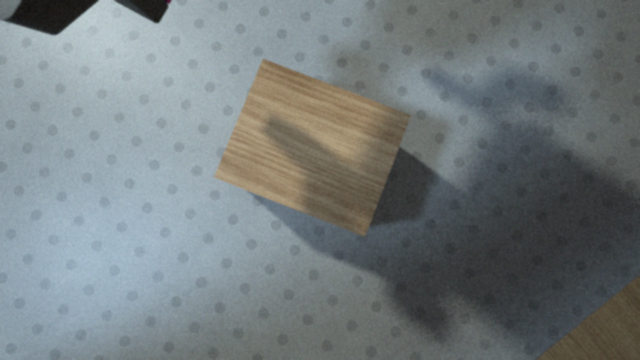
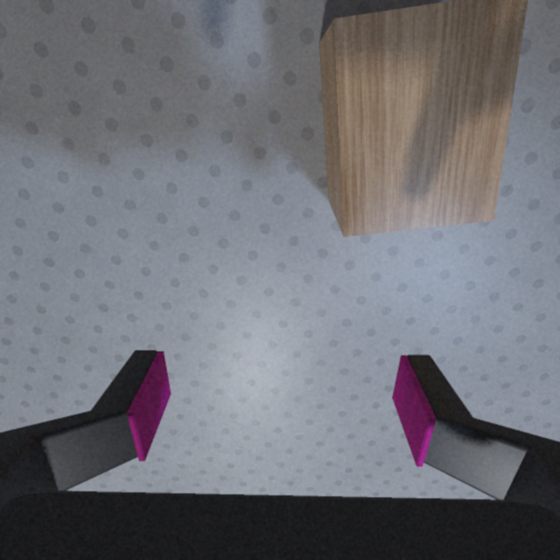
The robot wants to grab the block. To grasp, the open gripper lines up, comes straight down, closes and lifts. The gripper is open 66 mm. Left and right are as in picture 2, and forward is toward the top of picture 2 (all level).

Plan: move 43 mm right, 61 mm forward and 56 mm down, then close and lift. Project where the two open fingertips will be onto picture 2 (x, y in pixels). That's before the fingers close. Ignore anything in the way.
[313, 129] and [501, 131]

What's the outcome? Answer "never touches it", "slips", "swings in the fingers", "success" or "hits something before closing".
success

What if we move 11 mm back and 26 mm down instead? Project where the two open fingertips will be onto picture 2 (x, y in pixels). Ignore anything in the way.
[193, 346] and [371, 349]

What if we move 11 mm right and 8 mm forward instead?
[202, 351] and [438, 355]

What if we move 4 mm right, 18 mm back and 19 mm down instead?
[202, 374] and [386, 378]

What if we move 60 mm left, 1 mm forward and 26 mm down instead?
[21, 318] and [205, 321]

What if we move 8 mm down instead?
[176, 354] and [388, 357]

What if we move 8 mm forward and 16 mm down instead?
[179, 318] and [385, 321]

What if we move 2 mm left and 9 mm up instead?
[150, 395] and [397, 399]
